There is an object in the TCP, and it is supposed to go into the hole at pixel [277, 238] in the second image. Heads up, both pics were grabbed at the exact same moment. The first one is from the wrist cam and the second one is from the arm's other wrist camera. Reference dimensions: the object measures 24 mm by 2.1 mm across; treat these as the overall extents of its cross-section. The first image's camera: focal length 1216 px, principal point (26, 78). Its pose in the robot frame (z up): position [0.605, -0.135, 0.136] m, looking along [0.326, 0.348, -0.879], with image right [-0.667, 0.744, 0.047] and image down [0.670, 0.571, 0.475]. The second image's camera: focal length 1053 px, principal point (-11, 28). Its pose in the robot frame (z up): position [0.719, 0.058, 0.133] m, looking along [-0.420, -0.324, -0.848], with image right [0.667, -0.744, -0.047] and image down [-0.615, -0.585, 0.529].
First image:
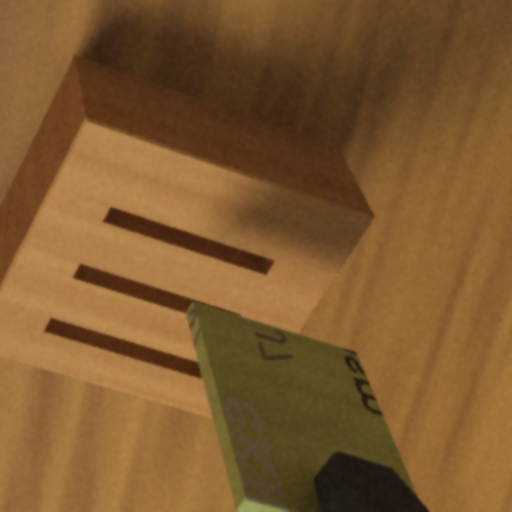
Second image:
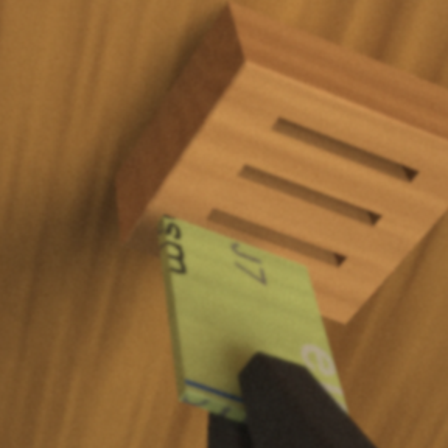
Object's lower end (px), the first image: (271, 331)
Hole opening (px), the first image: (190, 241)
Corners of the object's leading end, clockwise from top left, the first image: (192, 300), (355, 350), (347, 362), (185, 312)
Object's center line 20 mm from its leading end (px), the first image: (311, 447)
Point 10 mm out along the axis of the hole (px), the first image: (203, 288)
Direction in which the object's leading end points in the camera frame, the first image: [-0.05, -0.48, 0.88]
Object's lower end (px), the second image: (232, 244)
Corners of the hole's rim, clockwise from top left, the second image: (213, 207), (347, 257), (338, 267), (205, 219)
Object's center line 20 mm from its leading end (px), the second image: (253, 349)
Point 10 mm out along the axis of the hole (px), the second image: (289, 284)
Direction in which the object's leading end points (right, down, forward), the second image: [0.05, -0.52, 0.85]
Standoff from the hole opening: 10 mm
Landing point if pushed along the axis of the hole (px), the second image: (222, 200)
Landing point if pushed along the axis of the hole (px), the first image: (255, 284)
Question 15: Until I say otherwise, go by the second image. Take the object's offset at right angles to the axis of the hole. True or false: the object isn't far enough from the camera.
True
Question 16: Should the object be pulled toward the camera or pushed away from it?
pushed
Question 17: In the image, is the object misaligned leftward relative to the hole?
Yes
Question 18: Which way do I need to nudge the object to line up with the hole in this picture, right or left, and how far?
Right, 7 mm
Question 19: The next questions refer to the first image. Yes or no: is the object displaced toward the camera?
No
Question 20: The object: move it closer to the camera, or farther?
Closer
